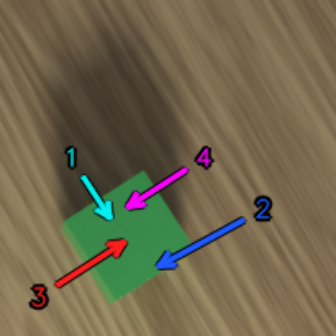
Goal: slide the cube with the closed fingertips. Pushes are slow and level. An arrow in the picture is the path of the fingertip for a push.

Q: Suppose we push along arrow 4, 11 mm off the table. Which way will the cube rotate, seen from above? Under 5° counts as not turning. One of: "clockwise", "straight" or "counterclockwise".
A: counterclockwise
